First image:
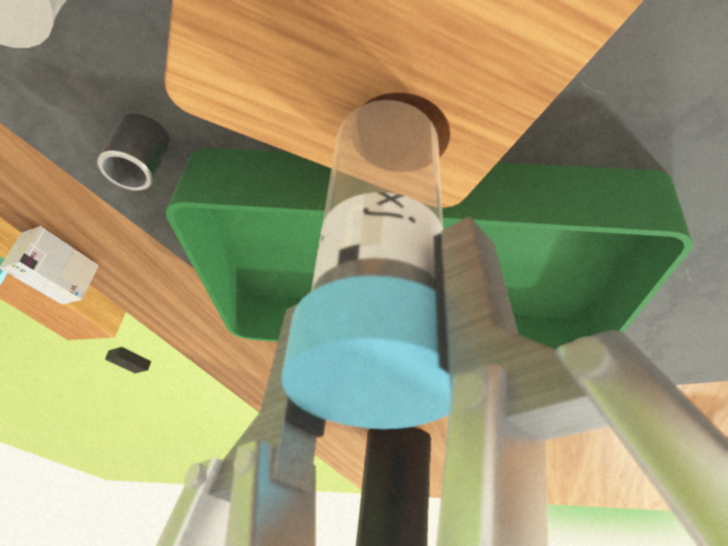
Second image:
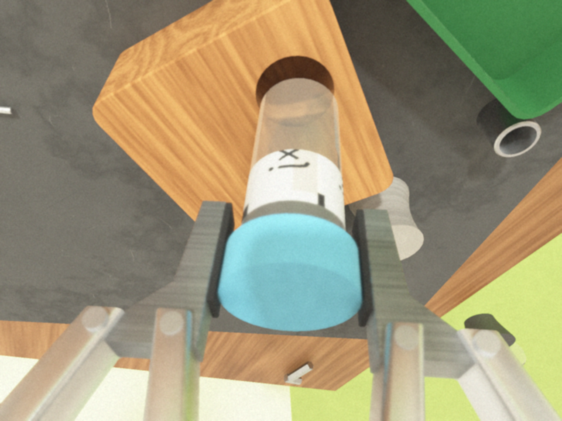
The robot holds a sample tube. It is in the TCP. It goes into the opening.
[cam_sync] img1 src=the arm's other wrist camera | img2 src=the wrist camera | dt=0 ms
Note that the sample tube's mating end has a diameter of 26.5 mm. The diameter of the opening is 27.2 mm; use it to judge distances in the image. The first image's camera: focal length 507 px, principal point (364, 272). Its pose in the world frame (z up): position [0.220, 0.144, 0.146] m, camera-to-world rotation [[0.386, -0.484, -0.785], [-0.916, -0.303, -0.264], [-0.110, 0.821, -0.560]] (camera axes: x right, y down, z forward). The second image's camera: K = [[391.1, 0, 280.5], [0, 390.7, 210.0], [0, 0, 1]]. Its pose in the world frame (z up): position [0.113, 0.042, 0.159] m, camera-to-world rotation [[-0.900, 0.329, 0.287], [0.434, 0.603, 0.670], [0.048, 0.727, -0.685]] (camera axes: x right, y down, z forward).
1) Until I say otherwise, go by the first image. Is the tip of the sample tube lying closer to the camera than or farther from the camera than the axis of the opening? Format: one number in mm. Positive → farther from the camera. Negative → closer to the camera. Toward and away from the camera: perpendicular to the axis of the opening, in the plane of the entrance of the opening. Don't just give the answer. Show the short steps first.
The first image: leading end at (387, 144), opening at (399, 135)
The second image: leading end at (299, 111), opening at (295, 93)
Let g be the gap along the axis, d the offset away from the first image's camera, and s the offset to the right in the first image
s ≈ -3.1 mm
In the first image it looks 2.5 mm out along the axis: 0.65 g + 0.76 d + 0.01 s = 2.5
In the second image it looks 6.0 mm out along the axis: 0.51 g - 0.53 d - 0.68 s = 6.0
Solving: g = 5.9 mm, d = -1.7 mm
=> -1.7

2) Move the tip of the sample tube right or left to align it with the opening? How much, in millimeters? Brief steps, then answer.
Leading end at (387, 144), opening at (399, 135)
Gap along the axis ≈ 5.9 mm
Pushed straight in, it lands at (388, 129)
Its miss has a component of 11.5 px left
Scale that way ≈ 3.71 px/mm
Offset = 11.5 / 3.71 = 3.1 mm
=> right, 3.1 mm

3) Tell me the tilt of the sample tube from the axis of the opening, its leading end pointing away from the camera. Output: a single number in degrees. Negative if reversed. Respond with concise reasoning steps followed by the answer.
If it were straight, the sample tube would be seen about 41° from end-on
It's seen about 35° from end-on
Its tail end leans 41 - 35 = 6° closer to the camera, so its leading end points farther from the camera
=> 6

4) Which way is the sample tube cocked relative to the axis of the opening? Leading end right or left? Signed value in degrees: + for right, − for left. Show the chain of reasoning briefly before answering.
Leading end at (387, 144)
50 mm back along its center line: (379, 293)
If it were straight, that would be at (366, 308)
The difference has a component of 11.1 px right
At about 4.94 px/mm, that's 11.1 / 4.94 = 2.2 mm
Its tail end leans asin(2.2 / 50) = 3° that way, so its leading end points left
=> -3
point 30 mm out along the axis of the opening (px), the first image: (390, 219)
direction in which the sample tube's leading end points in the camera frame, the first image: [0.06, -0.76, 0.65]
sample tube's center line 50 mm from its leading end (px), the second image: (293, 227)
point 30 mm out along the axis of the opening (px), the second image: (302, 147)
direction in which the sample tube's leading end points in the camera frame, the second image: [0.06, -0.76, 0.65]
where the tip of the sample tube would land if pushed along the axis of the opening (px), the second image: (297, 102)

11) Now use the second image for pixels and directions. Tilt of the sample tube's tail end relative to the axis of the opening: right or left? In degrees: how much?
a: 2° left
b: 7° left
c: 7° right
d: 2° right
b

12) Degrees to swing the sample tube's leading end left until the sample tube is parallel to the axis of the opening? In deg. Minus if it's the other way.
7

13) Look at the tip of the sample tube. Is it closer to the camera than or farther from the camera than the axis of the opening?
farther

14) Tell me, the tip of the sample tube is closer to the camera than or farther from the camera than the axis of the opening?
farther

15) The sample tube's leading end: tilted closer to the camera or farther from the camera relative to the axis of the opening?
closer

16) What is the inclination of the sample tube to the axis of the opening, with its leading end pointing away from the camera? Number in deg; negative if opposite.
-2
